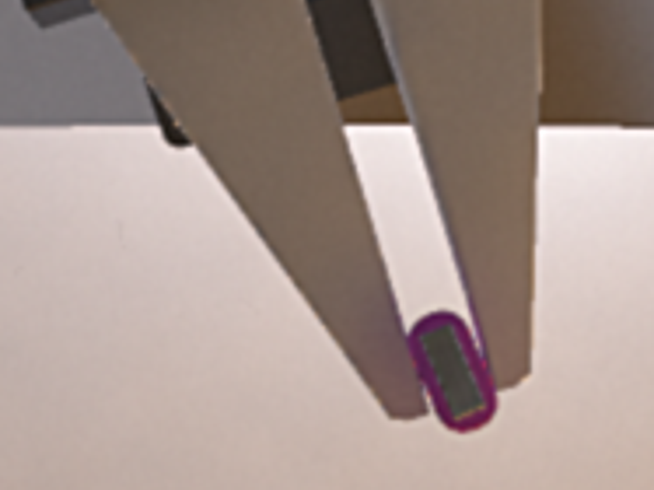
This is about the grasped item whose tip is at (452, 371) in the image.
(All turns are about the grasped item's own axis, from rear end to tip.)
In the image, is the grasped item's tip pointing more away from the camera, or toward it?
Toward
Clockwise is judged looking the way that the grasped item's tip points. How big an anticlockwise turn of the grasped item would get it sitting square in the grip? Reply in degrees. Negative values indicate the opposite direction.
5
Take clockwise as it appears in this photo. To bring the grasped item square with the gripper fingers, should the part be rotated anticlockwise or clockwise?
Clockwise
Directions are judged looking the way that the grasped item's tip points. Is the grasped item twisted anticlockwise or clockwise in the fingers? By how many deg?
Clockwise, 5°
